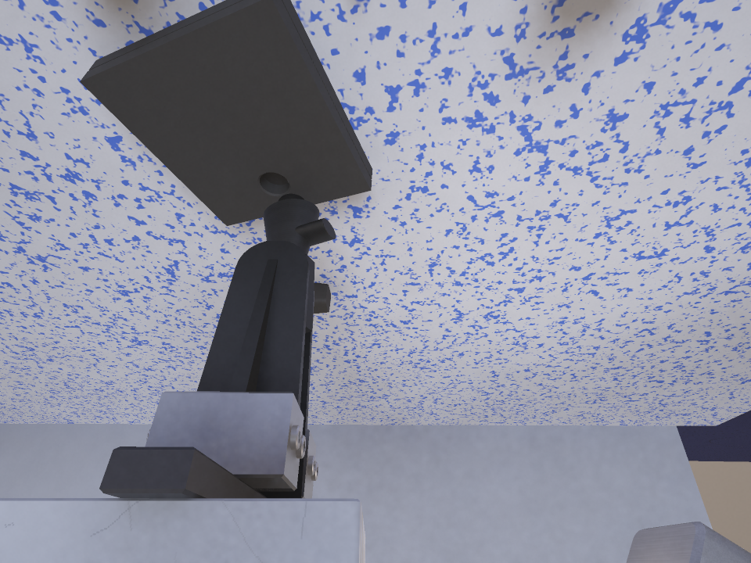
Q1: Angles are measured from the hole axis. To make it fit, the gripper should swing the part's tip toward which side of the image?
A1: Right
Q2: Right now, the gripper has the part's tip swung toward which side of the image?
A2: Left
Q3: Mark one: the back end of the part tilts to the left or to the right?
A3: right
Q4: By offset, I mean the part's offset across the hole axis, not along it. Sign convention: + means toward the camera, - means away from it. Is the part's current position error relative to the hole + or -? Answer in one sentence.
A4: The error is -.
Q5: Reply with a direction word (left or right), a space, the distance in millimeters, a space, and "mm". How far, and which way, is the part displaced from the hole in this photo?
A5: right 8 mm
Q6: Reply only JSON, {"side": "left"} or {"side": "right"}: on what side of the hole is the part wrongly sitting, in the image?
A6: {"side": "right"}
